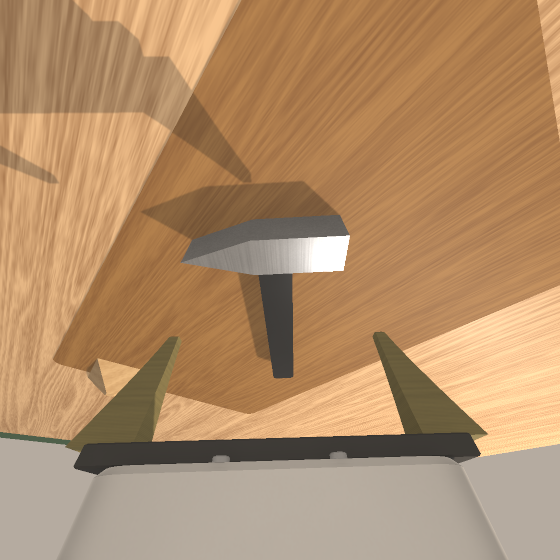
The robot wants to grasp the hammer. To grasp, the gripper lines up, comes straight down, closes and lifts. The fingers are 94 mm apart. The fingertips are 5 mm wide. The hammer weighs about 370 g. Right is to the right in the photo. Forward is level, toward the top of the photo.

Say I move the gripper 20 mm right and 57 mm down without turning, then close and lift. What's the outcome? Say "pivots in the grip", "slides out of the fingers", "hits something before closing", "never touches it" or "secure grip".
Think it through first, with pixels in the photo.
Open fingertips: [236, 264] and [374, 261]
Their height above the table: 7 mm
Way in: clear.
The fingers overlap it by 11 mm from their tips.
Width at the pads: 22 mm
Once gripped, the pads press on it about 10° from head-on.
Weight: about 370 g
Center of mass: [279, 257], 9 mm horizontally from the middle of where it's gripped
The pads can hold that.
Answer: secure grip
